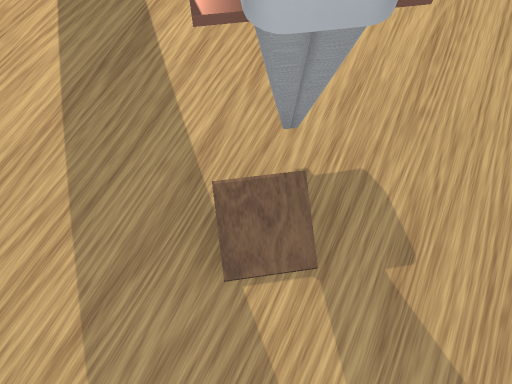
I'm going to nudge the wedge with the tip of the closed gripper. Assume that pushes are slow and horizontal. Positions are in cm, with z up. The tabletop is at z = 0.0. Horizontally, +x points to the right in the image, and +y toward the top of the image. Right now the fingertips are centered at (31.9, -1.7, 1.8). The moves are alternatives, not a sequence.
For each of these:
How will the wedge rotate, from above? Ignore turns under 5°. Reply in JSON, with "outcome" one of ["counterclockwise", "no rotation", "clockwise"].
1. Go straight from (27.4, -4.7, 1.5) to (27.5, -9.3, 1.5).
{"outcome": "counterclockwise"}
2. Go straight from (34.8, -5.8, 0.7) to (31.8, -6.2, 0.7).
{"outcome": "counterclockwise"}
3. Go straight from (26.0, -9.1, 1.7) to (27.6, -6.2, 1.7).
{"outcome": "clockwise"}
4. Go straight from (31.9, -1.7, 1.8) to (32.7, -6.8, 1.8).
{"outcome": "clockwise"}
